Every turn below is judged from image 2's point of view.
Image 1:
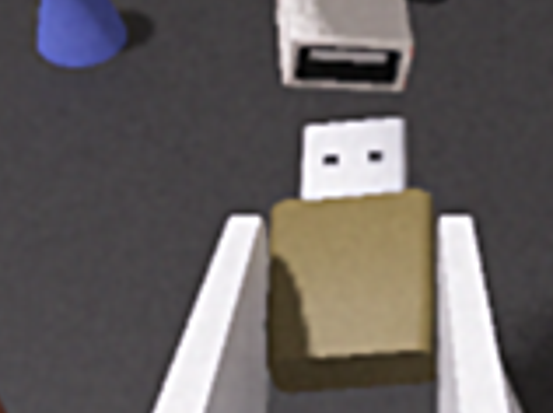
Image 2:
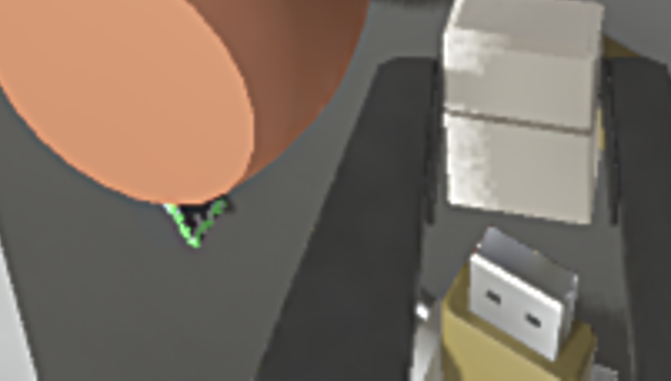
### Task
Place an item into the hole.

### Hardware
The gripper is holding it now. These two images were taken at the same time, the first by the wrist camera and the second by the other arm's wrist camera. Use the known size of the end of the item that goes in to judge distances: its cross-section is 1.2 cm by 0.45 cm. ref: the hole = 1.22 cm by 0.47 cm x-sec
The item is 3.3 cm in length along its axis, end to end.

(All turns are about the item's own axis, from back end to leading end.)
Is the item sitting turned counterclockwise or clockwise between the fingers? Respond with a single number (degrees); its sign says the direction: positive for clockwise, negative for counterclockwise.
8
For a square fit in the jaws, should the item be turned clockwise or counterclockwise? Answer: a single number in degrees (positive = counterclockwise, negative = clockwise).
8
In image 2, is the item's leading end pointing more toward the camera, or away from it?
Toward
